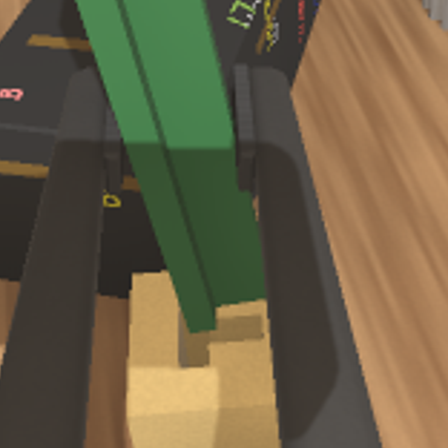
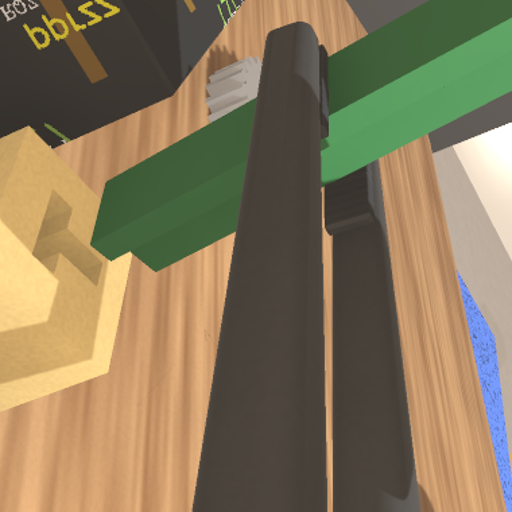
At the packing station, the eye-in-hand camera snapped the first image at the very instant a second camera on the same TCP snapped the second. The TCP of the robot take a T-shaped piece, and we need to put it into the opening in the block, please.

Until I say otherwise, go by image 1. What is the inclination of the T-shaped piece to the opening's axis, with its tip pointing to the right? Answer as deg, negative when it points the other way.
6
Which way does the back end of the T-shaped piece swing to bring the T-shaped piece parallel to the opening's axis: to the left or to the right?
Right
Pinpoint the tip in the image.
(230, 295)
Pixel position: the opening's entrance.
(220, 330)
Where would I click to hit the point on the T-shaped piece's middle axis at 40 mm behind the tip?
(169, 80)
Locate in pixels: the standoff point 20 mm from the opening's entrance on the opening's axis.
(209, 238)
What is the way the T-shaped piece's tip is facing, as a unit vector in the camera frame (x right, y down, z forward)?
[0.17, 0.75, 0.64]
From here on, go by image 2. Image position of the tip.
(126, 238)
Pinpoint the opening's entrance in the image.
(72, 248)
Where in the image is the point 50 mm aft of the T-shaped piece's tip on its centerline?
(431, 76)
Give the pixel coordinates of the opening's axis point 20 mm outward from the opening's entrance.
(192, 199)
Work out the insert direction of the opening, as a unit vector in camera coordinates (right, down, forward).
[-0.90, 0.36, 0.24]
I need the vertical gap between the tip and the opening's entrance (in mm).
8 mm
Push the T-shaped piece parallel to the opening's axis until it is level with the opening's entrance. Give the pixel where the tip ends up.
(81, 256)
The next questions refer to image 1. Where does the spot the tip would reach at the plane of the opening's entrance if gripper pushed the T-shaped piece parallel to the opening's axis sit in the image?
(234, 328)
